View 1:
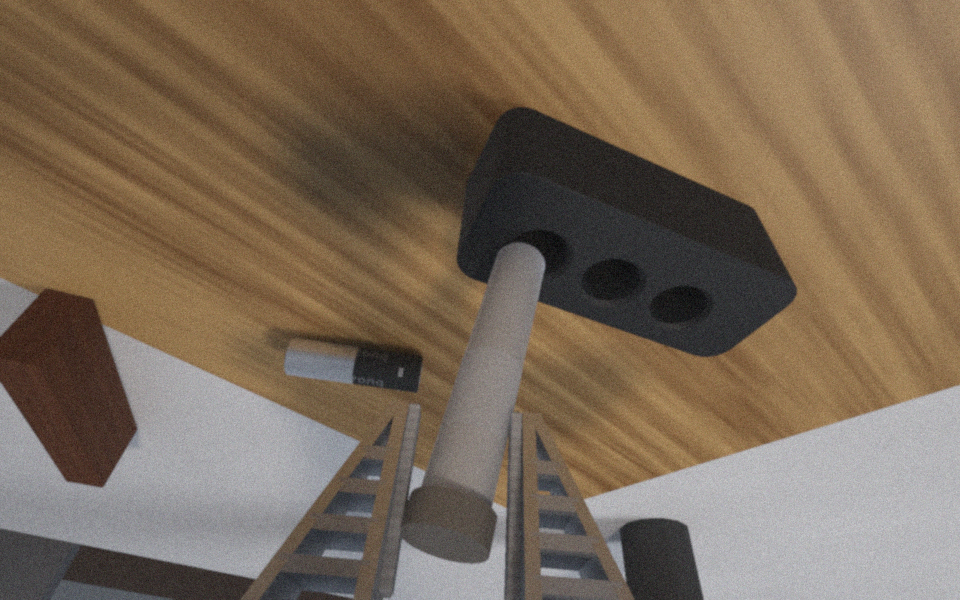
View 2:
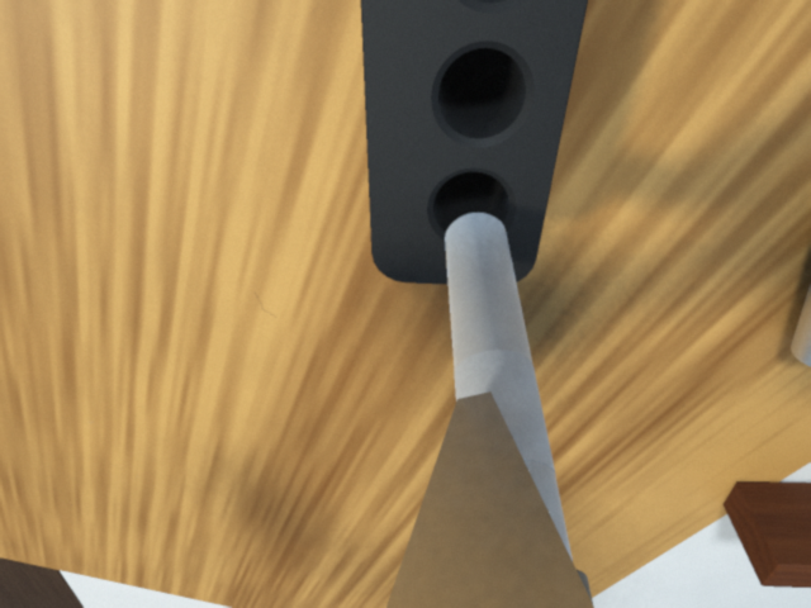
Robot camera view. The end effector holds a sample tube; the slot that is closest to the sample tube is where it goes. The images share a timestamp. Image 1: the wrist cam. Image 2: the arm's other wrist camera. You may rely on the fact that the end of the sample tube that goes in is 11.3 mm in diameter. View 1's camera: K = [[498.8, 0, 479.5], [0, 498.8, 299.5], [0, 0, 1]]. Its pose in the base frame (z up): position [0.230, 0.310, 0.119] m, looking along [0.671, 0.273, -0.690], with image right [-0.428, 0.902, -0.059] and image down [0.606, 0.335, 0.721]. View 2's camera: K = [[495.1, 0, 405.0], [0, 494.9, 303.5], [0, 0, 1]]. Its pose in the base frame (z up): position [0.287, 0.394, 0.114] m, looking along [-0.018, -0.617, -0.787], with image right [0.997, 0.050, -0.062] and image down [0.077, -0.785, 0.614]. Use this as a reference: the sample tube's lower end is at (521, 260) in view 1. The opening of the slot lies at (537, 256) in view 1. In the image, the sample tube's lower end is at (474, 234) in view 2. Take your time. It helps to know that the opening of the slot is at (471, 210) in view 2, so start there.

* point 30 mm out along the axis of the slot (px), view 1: (541, 359)
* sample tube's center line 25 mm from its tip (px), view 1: (498, 341)
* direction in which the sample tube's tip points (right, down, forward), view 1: [0.23, -0.69, 0.68]
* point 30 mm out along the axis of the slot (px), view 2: (480, 310)
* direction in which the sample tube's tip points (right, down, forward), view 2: [0.01, -0.74, 0.68]
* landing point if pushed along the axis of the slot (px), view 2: (474, 228)
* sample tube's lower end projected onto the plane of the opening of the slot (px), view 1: (521, 253)

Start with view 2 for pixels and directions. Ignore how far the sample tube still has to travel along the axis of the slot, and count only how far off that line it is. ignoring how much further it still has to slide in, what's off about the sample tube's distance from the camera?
it's too far

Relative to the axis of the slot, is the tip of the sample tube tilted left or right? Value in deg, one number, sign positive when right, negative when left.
-1

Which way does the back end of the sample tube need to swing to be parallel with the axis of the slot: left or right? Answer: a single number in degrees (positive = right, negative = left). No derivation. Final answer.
-1

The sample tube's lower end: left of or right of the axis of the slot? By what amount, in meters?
0.0002 m right

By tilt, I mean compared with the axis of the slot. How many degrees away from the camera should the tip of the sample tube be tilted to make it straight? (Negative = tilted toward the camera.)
10°

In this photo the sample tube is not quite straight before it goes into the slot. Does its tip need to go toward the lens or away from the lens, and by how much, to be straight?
Away from the lens, 10°
